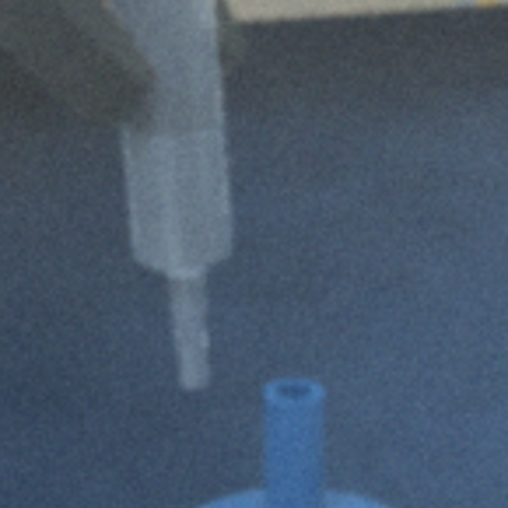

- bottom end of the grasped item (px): (195, 383)
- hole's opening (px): (294, 391)
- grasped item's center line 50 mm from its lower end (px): (167, 65)
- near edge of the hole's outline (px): (294, 399)
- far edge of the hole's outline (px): (293, 384)
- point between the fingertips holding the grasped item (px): (176, 91)
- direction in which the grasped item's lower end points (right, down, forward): [0.08, 0.89, 0.44]
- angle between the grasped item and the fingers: 49 deg
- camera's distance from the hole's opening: 28.8 cm

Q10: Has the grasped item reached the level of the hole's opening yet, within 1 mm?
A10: yes
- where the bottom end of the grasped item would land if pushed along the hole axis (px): (195, 385)

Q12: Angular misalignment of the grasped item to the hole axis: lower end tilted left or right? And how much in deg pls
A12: right, 3 deg

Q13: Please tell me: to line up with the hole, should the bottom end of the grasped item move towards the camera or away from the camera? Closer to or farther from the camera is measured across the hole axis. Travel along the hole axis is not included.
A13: towards

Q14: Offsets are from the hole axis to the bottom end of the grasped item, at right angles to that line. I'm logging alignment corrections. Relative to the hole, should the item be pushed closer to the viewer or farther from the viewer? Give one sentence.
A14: It should be pushed closer to the viewer.
